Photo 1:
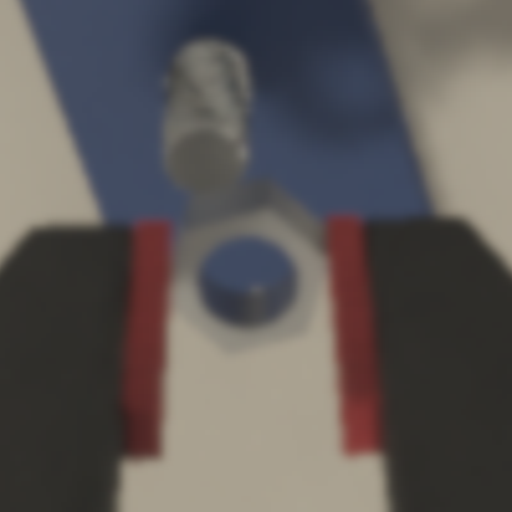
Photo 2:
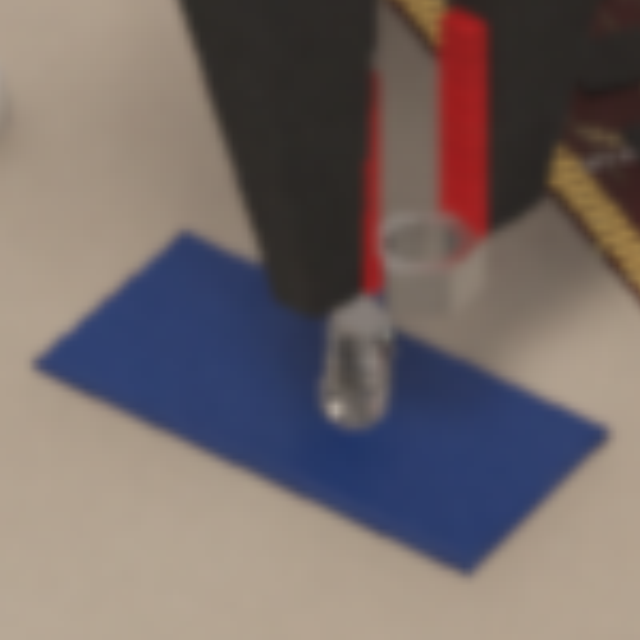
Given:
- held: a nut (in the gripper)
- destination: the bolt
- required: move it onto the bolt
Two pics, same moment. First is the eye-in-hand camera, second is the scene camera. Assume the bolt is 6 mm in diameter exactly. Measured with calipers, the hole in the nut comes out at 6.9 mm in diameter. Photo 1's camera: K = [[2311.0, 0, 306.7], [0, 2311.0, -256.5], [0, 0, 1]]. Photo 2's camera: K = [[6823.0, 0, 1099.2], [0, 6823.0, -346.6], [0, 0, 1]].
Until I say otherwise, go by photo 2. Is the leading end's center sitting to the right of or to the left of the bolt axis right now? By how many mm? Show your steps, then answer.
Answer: Leading end at (422, 290), bolt at (364, 313)
Gap along the axis ≈ 4.1 mm
Pushed straight on, it lands at (418, 325)
Its miss has a component of 55.0 px right
Scale that way ≈ 11.02 px/mm
Offset = 55.0 / 11.02 = 5.0 mm
Final answer: Right, 5.0 mm
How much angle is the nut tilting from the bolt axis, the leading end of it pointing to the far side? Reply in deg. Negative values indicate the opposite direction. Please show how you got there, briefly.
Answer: If it were straight, the nut would be seen about 51° from end-on
It's seen about 58° from end-on
Its tail end leans 58 - 51 = 7° to the far side, so its leading end points to the near side
Final answer: -7
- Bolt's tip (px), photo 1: (205, 161)
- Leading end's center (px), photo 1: (247, 246)
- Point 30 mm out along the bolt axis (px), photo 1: (196, 458)
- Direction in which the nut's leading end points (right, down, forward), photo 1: [-0.03, -0.27, 0.96]
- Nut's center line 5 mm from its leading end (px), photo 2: (421, 243)
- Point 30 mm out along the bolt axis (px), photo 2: (391, 51)
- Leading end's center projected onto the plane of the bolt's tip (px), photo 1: (247, 210)
